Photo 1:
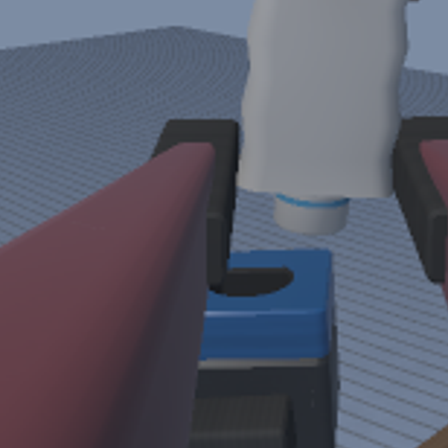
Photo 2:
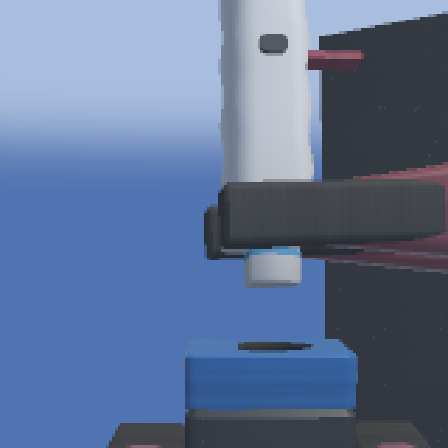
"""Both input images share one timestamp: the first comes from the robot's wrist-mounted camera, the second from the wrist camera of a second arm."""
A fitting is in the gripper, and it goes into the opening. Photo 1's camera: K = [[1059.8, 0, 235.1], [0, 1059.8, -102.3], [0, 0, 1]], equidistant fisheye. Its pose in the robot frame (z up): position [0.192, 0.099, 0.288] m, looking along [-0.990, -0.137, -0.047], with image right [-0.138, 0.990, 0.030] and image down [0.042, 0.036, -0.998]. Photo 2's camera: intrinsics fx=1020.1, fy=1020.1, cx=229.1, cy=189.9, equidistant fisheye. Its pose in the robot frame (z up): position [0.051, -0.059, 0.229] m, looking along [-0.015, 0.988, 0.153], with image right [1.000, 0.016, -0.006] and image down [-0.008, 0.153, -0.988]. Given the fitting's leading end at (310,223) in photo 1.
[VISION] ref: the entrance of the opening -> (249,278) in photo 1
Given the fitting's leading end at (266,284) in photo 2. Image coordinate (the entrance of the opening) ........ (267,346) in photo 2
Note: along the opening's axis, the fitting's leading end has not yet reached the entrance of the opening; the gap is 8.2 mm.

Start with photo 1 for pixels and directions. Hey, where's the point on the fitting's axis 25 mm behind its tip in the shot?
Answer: (326,44)
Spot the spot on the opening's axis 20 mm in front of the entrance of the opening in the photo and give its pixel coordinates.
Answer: (238,143)
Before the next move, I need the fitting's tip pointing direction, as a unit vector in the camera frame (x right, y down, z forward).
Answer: [-0.07, 1.00, 0.05]
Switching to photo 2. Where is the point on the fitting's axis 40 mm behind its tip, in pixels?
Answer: (262,28)
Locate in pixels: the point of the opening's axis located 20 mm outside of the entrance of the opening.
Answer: (267,202)
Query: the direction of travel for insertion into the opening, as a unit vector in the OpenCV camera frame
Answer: [0.00, 1.00, -0.05]
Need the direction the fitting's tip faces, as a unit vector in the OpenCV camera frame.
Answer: [0.01, 0.98, -0.19]
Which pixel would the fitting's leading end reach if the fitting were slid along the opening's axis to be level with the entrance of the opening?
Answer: (266,339)
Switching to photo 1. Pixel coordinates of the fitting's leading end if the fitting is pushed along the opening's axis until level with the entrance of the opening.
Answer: (313,277)
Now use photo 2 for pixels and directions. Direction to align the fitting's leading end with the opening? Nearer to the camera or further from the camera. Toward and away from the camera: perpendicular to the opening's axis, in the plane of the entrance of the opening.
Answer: Nearer
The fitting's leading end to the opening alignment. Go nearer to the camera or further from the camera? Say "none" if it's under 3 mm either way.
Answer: Nearer
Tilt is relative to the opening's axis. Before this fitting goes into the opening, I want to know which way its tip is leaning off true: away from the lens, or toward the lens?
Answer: Toward the lens
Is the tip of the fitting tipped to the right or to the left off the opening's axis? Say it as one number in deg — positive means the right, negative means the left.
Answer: 1
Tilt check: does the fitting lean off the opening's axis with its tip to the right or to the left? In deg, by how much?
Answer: Right, 1°
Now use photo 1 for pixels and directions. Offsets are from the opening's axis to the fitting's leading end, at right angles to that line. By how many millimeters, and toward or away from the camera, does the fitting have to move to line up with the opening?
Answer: 1 mm away from the camera.
